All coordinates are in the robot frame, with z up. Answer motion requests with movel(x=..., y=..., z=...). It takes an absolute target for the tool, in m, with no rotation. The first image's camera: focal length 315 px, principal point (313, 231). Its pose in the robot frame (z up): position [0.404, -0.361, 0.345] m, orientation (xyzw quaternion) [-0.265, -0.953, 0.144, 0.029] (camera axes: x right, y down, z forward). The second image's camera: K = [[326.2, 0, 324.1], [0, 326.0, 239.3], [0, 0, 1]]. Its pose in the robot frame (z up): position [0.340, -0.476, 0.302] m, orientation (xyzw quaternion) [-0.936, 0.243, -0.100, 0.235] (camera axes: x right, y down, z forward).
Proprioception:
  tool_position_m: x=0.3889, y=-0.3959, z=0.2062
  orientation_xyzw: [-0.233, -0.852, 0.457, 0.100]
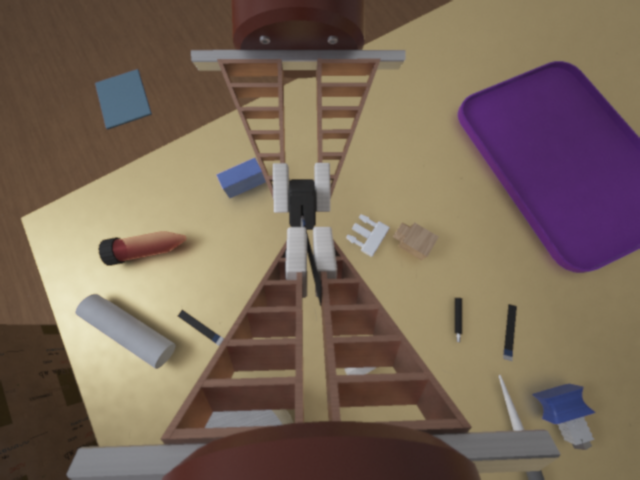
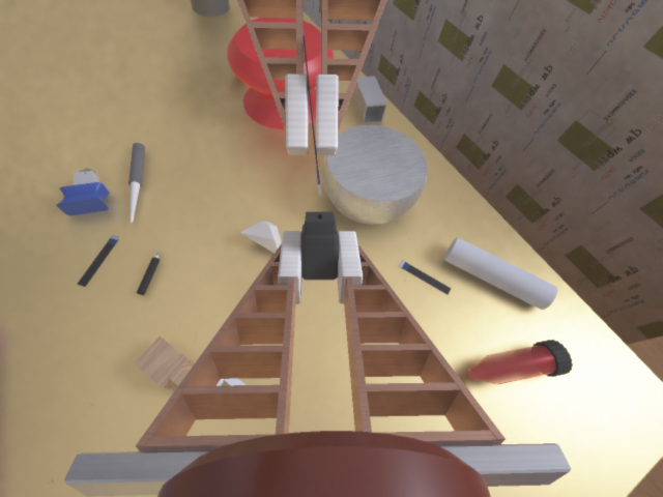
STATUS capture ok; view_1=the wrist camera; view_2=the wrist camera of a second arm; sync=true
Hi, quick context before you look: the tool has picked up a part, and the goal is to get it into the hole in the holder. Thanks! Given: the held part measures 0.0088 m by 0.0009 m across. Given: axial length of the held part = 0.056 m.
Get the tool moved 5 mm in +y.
movel(x=0.3889, y=-0.3909, z=0.2062)
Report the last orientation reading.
[-0.233, -0.852, 0.457, 0.100]
